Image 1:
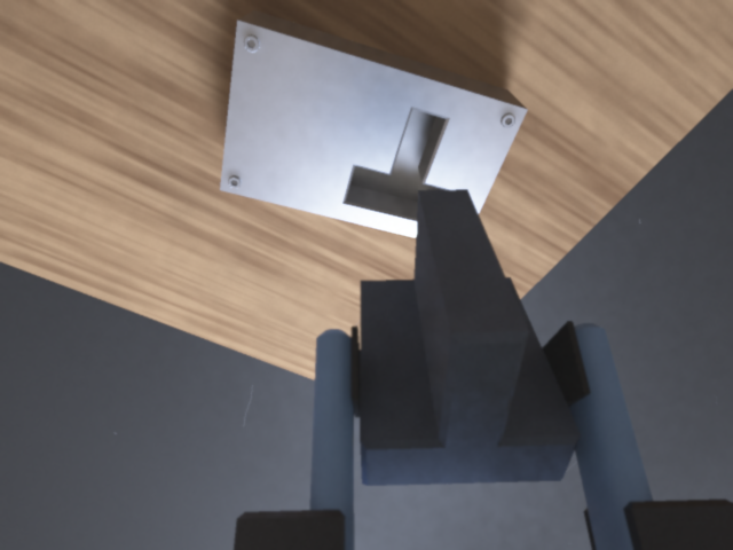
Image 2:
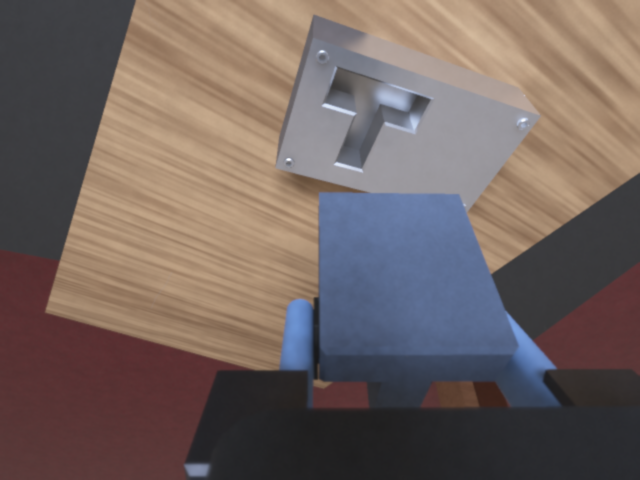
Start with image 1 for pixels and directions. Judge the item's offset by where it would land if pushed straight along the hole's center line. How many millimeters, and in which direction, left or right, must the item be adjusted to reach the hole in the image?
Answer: 1.5 mm, left
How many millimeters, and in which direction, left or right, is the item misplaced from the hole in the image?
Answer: 1.5 mm, right
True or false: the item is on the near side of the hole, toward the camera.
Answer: True
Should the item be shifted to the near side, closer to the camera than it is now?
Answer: No
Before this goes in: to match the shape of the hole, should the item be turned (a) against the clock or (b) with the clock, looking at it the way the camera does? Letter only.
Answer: b
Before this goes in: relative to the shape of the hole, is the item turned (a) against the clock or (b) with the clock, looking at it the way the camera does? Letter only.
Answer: a
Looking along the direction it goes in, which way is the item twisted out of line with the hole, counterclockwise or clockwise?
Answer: It's twisted 17° counterclockwise out of line.
